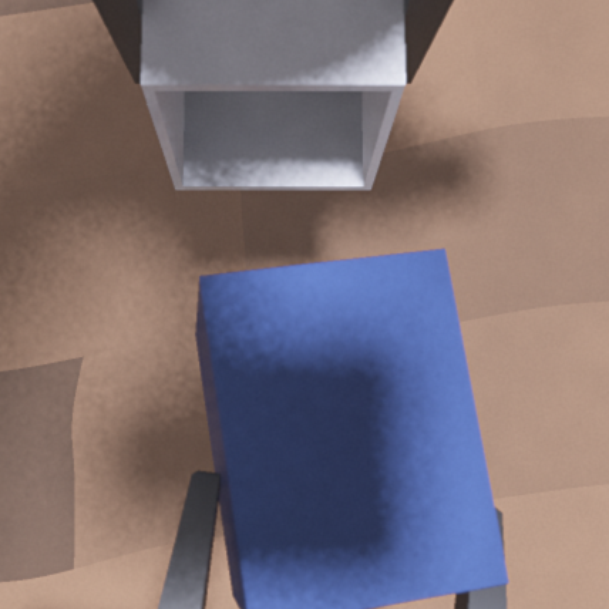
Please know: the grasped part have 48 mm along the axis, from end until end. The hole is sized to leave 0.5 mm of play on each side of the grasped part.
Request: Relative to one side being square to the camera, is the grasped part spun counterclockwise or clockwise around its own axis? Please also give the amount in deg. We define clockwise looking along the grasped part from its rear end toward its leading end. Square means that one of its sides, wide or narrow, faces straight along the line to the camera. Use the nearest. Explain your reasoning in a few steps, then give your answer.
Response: Across its leading end, its midline runs from x=196, y=309 to x=408, y=284
Square to the camera, that would run from x=198, y=314 to x=412, y=277
So it's rolled about 12° clockwise
=> Clockwise, 12 deg
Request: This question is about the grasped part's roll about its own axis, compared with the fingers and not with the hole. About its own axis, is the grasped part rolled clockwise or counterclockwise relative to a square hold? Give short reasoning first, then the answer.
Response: Across its leading end, its midline runs from x=196, y=309 to x=408, y=284
Square in the fingers, that would run from x=197, y=312 to x=411, y=280
So it's rolled about 7° clockwise
=> Clockwise
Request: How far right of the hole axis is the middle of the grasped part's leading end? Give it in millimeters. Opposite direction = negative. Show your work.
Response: Leading end at x=304, y=296, hole at x=273, y=145
Gap along the axis ≈ 29.8 mm
Pushed straight in, it lands at x=303, y=126
Its miss has a component of 30.5 px right
Scale that way ≈ 5.7 px/mm
Offset = 30.5 / 5.7 = 5.4 mm
=> 5.4
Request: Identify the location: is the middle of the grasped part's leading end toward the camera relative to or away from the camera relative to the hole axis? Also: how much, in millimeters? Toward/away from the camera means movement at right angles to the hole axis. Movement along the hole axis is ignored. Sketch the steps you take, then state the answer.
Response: Leading end at x=304, y=296, hole at x=273, y=145
Gap along the axis ≈ 29.8 mm
Pushed straight in, it lands at x=303, y=126
Its miss has a component of 18.5 px toward the camera
Scale that way ≈ 2.68 px/mm
Offset = 18.5 / 2.68 = 6.9 mm
=> Toward, 6.9 mm
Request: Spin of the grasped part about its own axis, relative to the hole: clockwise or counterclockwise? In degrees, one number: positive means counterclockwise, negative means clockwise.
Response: -7
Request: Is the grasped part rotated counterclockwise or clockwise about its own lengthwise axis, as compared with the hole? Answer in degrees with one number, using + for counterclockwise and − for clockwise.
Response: -7
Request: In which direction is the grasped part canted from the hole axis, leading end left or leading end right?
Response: Left
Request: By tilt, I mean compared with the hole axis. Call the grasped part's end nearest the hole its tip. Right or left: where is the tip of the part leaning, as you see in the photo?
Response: left
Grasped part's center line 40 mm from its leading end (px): x=344, y=539
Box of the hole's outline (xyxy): [154, 90, 392, 186]
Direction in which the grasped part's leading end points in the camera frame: [-0.15, -0.98, 0.13]
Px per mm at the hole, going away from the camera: 2.5
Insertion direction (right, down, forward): [0.00, -0.99, 0.13]
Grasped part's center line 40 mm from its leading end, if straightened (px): x=305, y=541
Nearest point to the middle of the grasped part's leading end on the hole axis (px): x=273, y=306
